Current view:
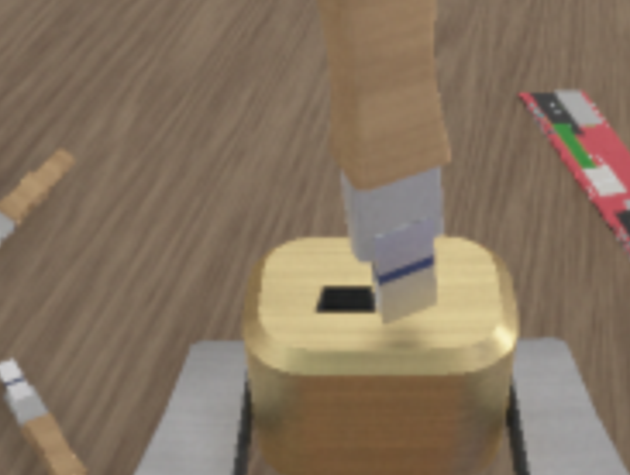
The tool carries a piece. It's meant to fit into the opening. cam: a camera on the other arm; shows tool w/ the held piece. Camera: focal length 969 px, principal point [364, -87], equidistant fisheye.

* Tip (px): [403, 304]
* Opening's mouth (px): [346, 298]
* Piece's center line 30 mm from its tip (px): [379, 49]
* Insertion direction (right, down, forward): [0.01, 0.92, 0.40]
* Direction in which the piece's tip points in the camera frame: [0.09, 0.91, 0.40]
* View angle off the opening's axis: 43.9°
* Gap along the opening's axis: 3.0 mm
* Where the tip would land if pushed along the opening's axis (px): [402, 324]
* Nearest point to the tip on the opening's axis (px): [345, 278]
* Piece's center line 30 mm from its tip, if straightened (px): [409, 46]
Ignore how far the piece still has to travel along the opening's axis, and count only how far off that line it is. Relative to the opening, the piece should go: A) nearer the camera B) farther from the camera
B
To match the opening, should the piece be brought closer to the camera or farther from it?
Farther
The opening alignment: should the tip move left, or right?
Left
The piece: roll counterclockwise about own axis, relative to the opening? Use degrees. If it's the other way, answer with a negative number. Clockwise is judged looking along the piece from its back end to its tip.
23.2
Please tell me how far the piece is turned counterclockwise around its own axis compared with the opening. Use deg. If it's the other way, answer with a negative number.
23.2
